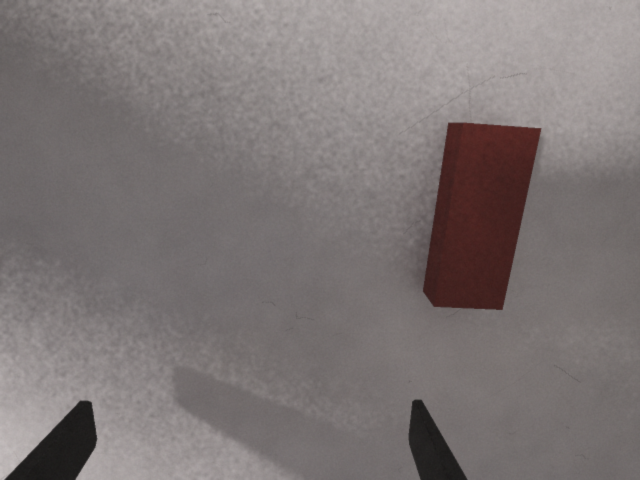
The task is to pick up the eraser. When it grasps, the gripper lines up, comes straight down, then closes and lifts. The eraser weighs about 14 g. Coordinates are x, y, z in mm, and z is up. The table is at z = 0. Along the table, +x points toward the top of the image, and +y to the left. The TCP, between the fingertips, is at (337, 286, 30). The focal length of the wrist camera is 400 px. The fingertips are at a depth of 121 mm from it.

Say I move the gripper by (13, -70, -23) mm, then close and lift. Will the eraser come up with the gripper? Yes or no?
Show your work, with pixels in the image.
Open fingertips: (325, 337) and (586, 338)
Their height above the table: 6 mm
Way in: clear.
Between the pads: nothing. They close 6 mm to the side of it.
Answer: No
